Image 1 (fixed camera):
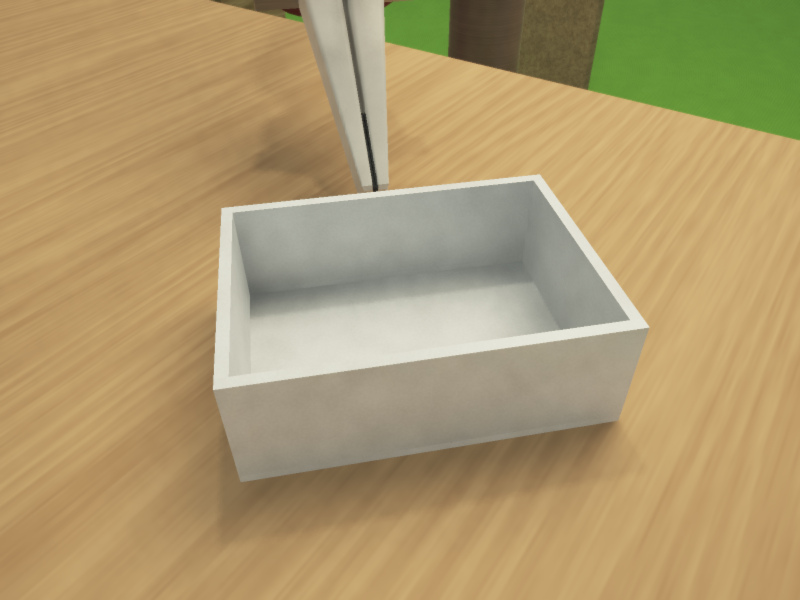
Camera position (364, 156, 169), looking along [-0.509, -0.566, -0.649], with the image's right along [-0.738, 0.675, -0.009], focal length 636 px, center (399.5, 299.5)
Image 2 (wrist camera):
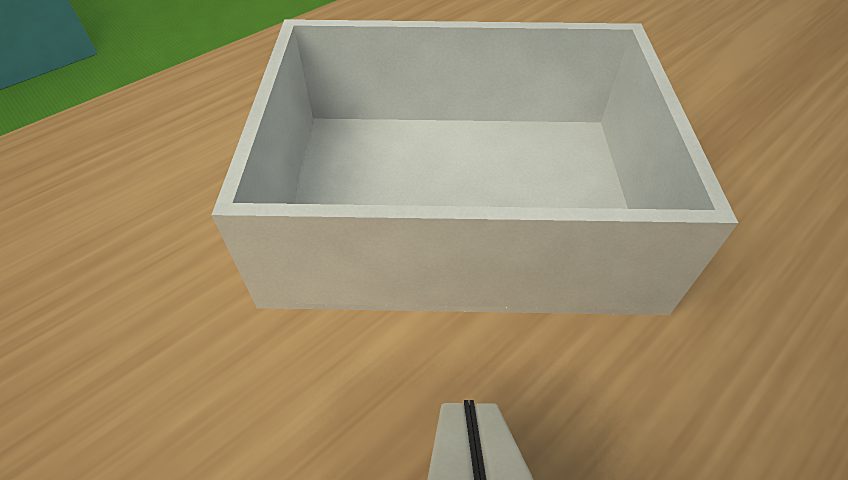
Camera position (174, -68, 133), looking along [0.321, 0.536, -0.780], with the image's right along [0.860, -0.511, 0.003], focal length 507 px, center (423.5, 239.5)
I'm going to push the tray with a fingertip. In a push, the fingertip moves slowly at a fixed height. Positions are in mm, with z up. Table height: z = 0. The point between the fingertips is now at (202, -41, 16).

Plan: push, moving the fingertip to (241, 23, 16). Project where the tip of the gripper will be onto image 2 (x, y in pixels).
(459, 194)

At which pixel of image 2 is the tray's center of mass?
(461, 169)

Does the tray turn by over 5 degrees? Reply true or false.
false
